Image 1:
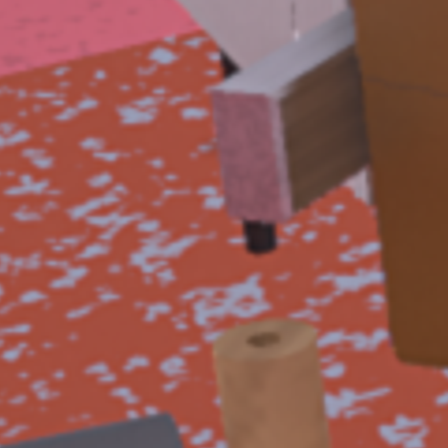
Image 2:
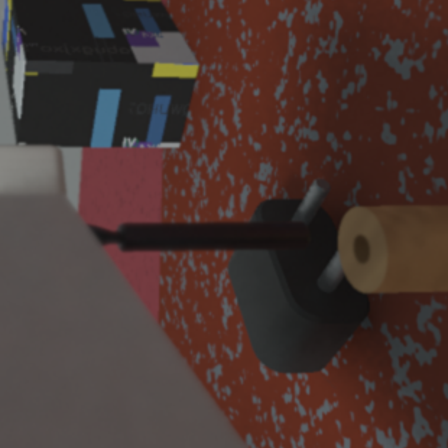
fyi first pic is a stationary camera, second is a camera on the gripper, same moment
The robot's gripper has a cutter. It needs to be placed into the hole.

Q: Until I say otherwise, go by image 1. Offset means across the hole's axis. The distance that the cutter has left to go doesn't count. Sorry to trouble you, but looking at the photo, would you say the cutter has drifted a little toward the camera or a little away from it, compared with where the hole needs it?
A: away
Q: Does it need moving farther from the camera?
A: No.
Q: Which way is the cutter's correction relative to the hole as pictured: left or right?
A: Left
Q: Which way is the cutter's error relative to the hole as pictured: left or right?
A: Right
